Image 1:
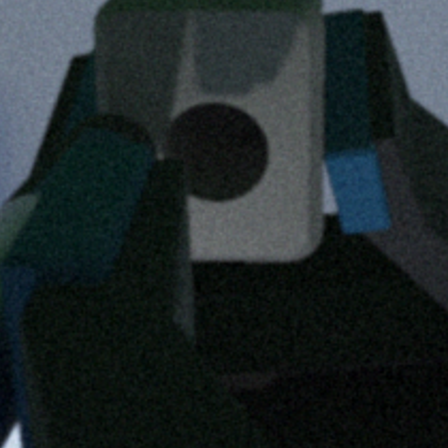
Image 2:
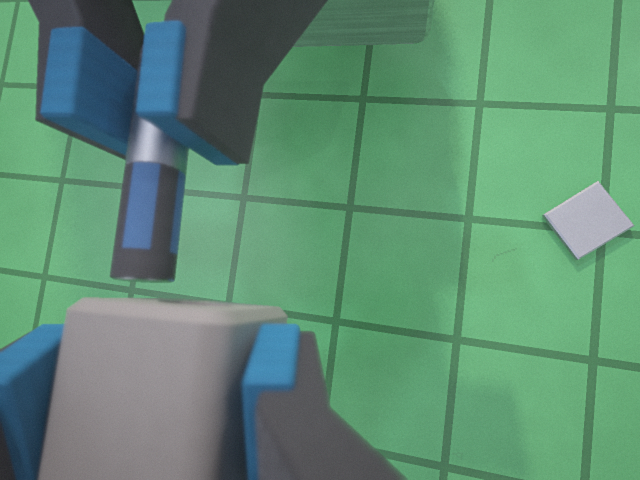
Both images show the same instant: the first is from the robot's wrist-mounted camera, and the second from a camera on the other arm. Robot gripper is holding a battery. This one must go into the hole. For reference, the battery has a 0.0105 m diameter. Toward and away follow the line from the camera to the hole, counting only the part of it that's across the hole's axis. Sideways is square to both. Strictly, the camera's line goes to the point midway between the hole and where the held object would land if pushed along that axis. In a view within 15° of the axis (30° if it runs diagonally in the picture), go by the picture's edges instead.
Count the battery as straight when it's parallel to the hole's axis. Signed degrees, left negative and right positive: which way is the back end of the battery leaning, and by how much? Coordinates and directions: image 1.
-3°

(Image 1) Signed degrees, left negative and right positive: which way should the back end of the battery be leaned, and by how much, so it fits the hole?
+3°

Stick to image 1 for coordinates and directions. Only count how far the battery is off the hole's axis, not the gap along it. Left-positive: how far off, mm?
10.4 mm
